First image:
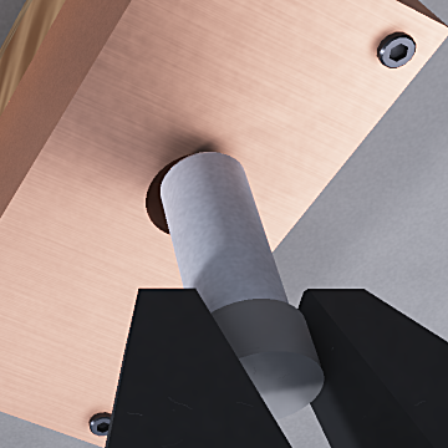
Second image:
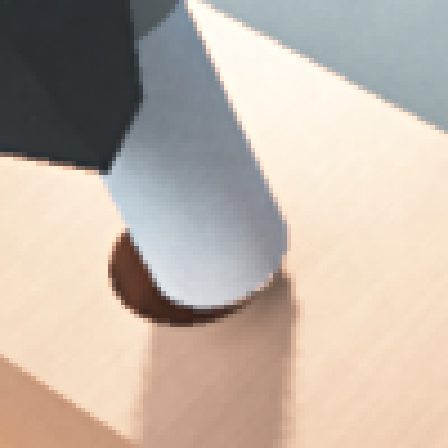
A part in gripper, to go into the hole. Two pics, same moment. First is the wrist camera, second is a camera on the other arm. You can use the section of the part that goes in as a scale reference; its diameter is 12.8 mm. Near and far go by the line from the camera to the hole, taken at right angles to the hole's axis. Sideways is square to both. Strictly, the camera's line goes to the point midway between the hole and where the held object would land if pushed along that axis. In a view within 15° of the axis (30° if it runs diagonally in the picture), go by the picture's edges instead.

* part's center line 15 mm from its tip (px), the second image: (168, 144)
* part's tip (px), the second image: (225, 258)
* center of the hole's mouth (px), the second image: (191, 260)
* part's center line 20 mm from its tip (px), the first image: (228, 274)
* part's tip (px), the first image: (201, 181)
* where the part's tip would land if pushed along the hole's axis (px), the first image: (199, 176)
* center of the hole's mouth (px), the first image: (194, 196)
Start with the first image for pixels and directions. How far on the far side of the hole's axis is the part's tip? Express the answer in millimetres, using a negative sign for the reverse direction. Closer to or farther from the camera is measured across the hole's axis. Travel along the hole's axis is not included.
-3
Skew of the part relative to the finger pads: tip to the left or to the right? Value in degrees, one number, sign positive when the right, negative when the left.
3
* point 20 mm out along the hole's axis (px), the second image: (157, 110)
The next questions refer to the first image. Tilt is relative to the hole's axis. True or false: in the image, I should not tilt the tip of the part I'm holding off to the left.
False
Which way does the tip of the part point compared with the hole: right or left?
Right
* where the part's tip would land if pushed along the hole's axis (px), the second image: (227, 267)
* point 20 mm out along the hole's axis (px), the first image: (226, 267)
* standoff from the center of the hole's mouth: 1 mm
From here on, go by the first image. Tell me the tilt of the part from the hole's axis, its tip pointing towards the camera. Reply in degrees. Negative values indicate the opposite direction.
10
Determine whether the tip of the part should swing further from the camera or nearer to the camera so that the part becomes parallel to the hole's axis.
further
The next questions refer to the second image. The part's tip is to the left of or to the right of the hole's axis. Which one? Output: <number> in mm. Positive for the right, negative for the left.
3
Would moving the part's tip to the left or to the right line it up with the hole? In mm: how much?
3 mm left
